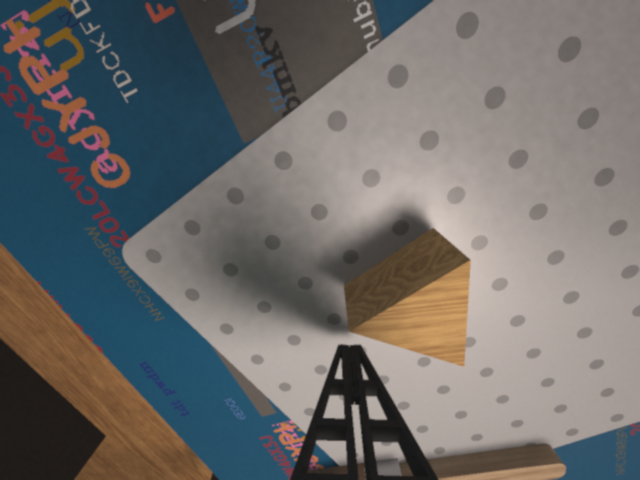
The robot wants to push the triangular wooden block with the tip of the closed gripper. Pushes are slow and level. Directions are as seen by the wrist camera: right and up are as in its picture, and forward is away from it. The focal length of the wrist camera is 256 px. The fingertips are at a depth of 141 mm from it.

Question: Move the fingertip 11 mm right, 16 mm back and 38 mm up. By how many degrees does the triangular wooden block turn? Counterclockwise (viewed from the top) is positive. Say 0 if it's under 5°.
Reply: -18

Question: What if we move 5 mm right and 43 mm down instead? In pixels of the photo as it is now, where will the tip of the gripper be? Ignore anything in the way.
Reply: (358, 425)

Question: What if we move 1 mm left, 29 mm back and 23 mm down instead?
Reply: (354, 428)
